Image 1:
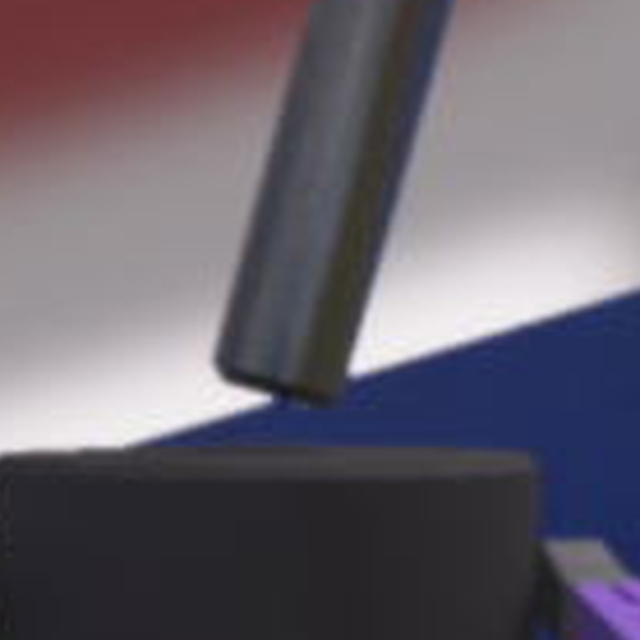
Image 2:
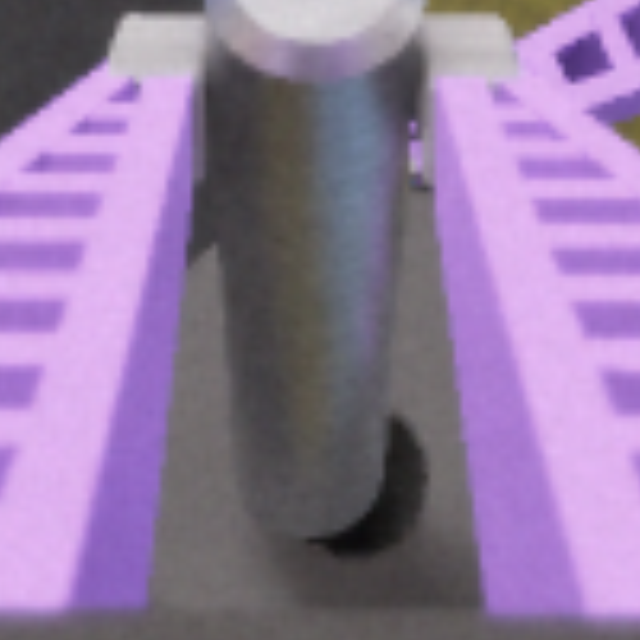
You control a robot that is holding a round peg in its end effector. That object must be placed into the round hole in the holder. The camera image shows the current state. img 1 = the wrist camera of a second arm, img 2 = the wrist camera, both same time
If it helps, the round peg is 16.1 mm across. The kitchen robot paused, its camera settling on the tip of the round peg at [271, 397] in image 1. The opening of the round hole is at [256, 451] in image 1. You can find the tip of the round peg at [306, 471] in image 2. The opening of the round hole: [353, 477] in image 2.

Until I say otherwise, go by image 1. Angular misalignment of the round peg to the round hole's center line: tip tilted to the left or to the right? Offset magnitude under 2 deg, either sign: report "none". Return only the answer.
Left

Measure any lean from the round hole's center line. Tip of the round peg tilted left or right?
Left

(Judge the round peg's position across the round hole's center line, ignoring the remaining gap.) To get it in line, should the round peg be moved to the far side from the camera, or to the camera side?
To the camera side, 5.6 mm.

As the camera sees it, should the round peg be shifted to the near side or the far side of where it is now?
the near side
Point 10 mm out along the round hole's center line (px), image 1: [256, 364]
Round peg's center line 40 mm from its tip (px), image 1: [364, 62]
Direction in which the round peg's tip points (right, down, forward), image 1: [-0.27, 0.96, 0.10]
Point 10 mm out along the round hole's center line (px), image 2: [367, 462]
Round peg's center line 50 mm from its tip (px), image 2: [310, 240]
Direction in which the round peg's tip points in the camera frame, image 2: [0.00, 0.57, 0.82]
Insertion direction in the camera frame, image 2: [-0.11, 0.35, 0.93]
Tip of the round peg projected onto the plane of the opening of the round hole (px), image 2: [300, 481]
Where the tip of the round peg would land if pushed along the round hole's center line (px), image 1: [271, 450]

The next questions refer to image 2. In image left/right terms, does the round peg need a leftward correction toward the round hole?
No

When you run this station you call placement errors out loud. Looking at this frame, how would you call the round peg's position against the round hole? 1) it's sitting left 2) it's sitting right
1
